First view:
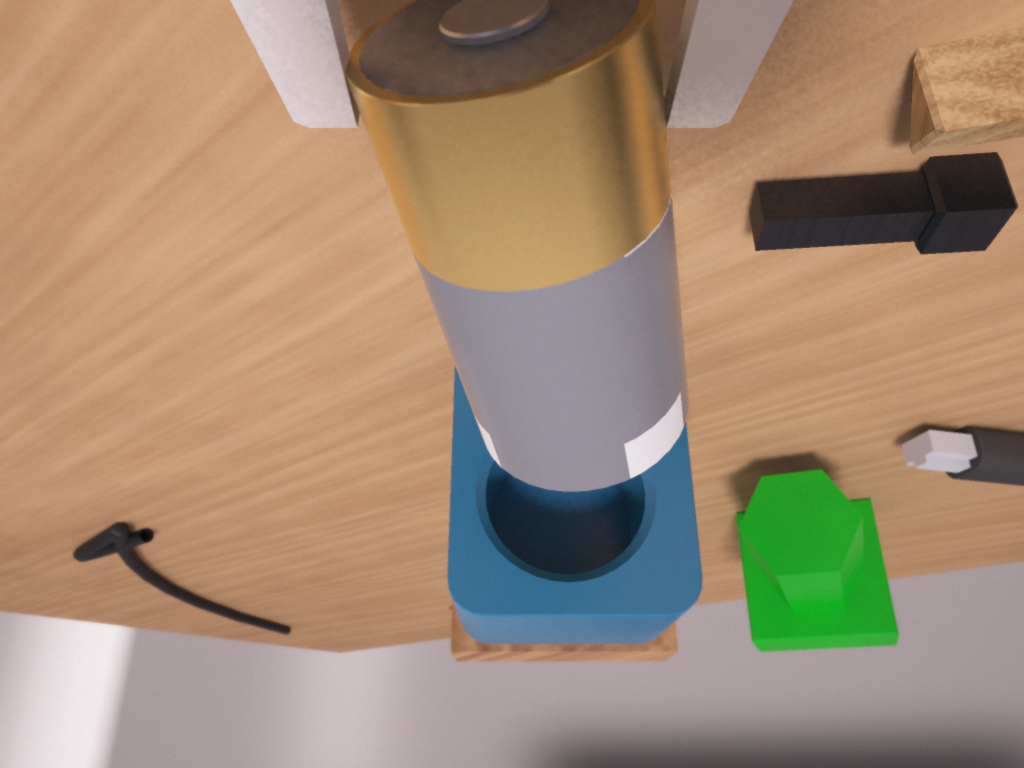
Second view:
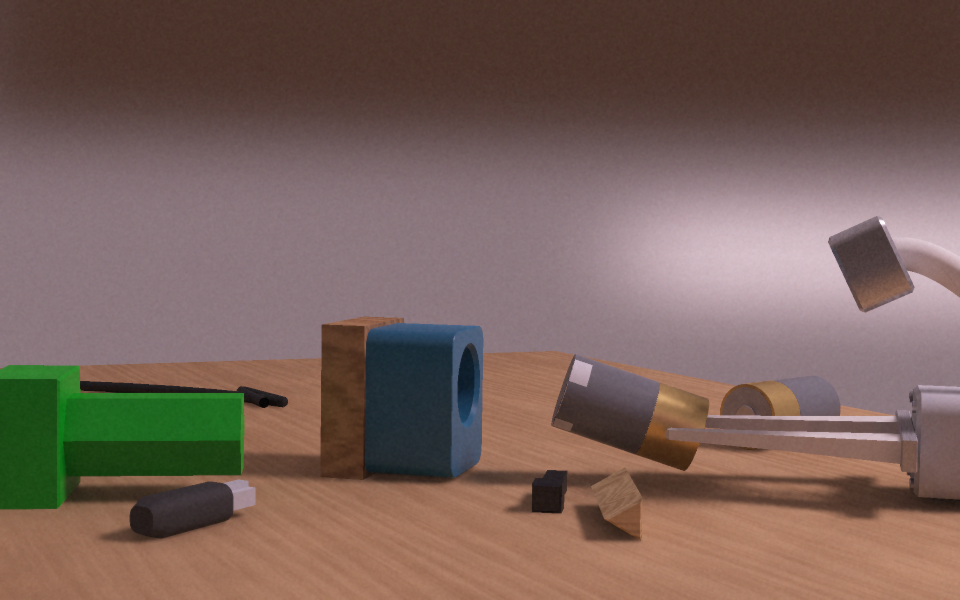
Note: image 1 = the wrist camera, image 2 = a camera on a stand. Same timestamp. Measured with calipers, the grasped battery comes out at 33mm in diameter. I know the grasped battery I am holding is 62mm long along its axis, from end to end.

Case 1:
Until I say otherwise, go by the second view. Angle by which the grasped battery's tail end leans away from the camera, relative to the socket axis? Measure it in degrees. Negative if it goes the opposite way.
15

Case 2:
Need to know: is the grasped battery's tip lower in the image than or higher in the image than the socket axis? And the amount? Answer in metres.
0.0000 m
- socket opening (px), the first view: (565, 490)
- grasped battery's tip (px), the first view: (582, 407)
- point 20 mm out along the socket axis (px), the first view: (572, 456)
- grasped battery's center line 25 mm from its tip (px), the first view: (555, 286)
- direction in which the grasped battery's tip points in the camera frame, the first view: [0.21, 0.68, 0.70]
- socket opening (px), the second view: (468, 385)
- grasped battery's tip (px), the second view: (562, 389)
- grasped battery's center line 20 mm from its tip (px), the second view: (606, 404)
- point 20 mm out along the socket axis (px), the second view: (513, 387)
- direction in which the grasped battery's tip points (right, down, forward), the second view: [-0.95, -0.32, 0.02]
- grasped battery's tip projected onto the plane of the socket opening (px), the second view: (468, 385)
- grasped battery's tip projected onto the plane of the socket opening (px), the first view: (566, 491)

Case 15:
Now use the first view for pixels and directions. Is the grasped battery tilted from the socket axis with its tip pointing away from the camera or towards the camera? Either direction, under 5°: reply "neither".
towards
